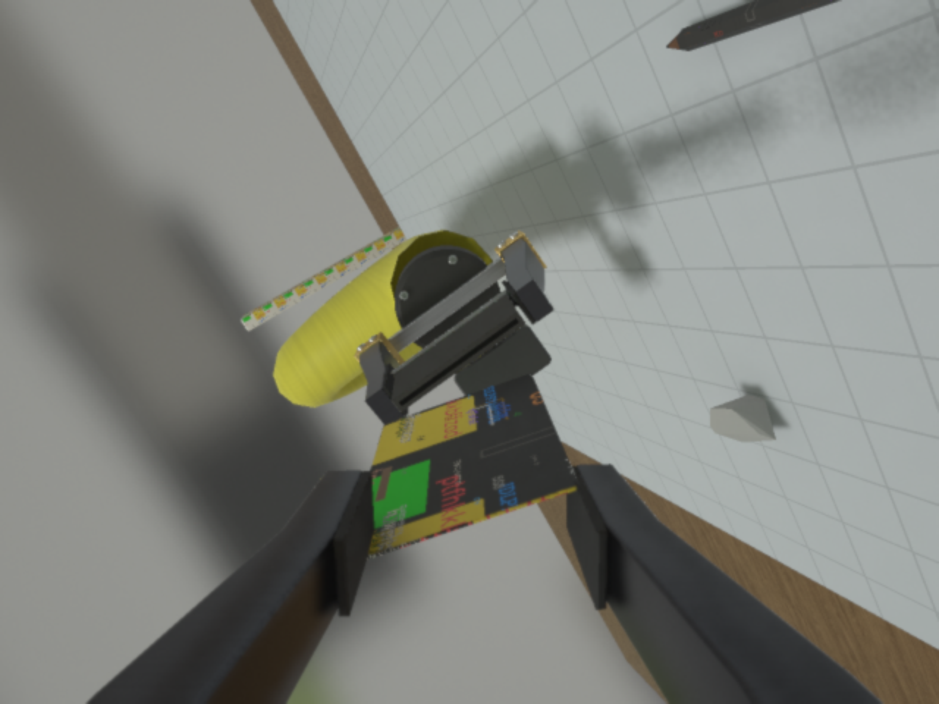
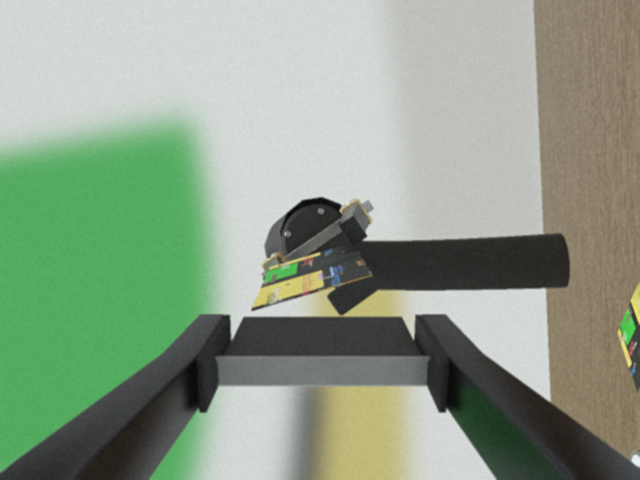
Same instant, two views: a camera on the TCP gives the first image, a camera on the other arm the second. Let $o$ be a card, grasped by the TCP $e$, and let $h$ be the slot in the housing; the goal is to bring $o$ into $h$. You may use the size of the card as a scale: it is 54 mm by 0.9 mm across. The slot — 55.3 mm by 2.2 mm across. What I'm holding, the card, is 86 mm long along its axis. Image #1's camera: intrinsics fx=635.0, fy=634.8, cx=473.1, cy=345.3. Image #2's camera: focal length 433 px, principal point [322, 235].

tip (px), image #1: [457, 399]
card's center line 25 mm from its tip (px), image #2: [311, 279]
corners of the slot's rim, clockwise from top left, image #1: [398, 402], [515, 318], [519, 322], [402, 406]
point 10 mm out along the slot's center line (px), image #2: [322, 314]
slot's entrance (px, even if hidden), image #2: [322, 323]
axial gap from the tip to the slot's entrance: 23.9 mm
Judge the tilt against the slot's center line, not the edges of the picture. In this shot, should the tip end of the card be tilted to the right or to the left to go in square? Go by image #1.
It should be tilted to the left.
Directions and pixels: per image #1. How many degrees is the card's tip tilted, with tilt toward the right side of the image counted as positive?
2°
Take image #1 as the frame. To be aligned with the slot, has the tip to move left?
no
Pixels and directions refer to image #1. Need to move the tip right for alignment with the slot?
yes
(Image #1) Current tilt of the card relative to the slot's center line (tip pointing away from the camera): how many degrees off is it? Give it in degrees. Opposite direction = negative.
1
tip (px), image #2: [311, 292]
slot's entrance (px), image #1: [458, 362]
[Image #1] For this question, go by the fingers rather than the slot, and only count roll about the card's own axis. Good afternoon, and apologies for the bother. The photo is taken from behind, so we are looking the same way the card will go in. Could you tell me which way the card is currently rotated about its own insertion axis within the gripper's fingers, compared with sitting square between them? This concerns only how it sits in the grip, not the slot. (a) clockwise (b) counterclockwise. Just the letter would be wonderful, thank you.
b
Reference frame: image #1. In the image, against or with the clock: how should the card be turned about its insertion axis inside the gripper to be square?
with the clock
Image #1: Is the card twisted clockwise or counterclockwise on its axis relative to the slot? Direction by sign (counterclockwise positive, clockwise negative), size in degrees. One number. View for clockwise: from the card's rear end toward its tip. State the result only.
-16
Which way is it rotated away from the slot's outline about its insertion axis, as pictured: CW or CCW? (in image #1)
CW
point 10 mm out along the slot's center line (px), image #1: [459, 370]
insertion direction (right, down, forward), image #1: [-0.08, -0.25, 0.97]
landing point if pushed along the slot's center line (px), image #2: [309, 312]
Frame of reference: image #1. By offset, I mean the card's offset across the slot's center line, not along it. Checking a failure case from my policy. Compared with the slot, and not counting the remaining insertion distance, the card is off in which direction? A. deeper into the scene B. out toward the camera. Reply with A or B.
A
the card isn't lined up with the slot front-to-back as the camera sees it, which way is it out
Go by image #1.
back, away from the camera
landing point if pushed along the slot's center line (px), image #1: [454, 378]
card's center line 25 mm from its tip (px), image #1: [458, 425]
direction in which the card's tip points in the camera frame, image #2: [0.03, 0.14, -0.99]
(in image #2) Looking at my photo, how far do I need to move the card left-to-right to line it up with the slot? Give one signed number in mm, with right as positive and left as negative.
+5.0 mm
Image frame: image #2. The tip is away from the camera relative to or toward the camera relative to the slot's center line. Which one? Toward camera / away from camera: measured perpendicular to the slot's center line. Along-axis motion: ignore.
toward
